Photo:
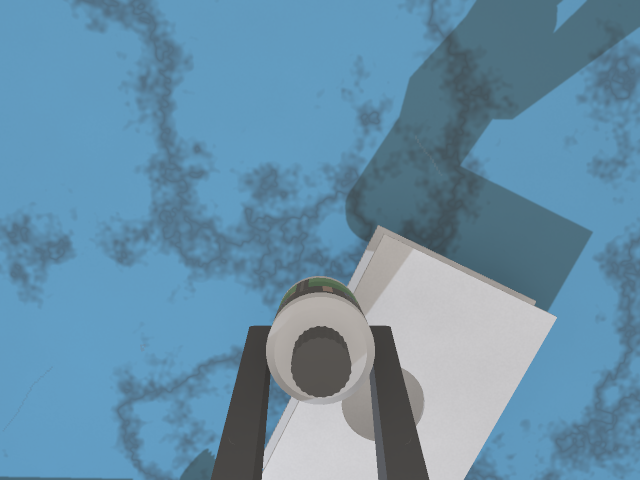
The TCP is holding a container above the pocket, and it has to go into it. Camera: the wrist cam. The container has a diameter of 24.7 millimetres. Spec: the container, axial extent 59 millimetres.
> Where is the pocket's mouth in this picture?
(383, 403)

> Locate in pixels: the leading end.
(319, 315)

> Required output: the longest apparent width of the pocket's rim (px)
83 px

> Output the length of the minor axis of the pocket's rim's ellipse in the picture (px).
77 px

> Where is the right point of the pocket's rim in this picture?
(424, 397)

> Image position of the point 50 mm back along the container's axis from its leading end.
(320, 356)

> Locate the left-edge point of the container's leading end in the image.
(285, 320)

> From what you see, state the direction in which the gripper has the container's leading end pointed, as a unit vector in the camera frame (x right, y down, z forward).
[-0.01, -0.05, 1.00]

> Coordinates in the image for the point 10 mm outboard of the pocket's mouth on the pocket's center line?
(386, 418)

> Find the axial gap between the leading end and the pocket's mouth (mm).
2.5 mm

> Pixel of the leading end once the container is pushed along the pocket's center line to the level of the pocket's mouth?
(319, 313)

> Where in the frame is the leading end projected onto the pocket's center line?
(384, 407)

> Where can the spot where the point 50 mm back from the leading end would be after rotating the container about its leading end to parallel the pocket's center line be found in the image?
(318, 384)

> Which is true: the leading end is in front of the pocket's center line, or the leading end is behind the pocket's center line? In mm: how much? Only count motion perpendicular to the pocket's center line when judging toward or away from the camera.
in front, 32.5 mm

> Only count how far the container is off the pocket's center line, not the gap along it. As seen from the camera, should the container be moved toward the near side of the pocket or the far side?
far

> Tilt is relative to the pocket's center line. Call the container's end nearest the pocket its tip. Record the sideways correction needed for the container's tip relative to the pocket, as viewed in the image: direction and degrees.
Right, 2°

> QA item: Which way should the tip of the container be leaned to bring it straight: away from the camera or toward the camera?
The tip should be leaned 7° toward the camera.

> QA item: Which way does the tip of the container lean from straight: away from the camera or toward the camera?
The tip leans 7° away from the camera.
